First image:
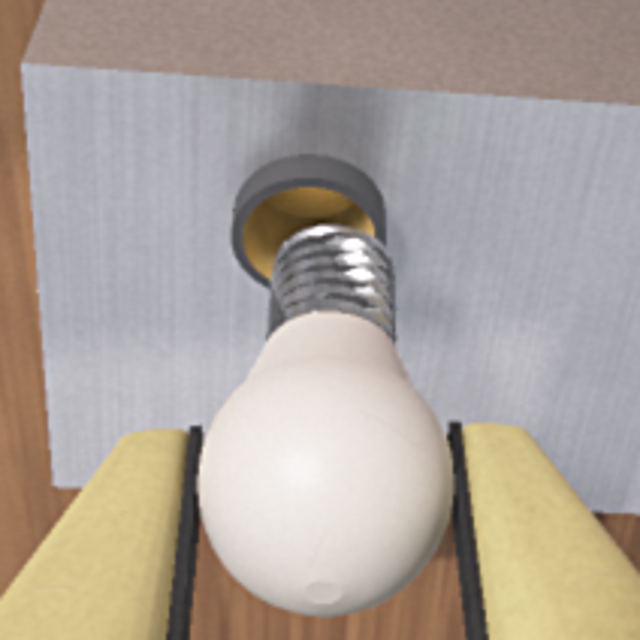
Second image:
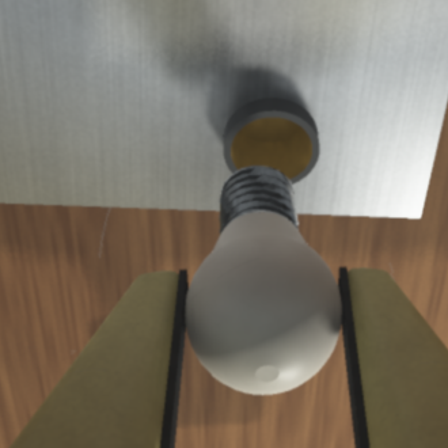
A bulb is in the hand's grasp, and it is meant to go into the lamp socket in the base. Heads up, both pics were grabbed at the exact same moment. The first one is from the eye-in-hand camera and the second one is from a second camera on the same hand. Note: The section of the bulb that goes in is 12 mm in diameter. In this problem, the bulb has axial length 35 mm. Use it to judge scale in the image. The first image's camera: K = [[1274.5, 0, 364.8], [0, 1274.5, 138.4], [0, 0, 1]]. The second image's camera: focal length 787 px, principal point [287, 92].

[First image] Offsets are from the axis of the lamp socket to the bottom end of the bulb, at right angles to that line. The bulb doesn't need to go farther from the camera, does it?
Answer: Yes, it does.

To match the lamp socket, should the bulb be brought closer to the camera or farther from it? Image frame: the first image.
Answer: Farther

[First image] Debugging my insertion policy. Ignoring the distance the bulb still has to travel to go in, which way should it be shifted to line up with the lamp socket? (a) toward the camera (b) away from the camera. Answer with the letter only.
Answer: b

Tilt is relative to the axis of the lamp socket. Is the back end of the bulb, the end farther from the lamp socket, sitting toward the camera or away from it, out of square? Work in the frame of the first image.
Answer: Away from it

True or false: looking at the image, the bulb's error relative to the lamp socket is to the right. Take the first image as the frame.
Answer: True

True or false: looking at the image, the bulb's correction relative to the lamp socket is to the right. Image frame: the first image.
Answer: False
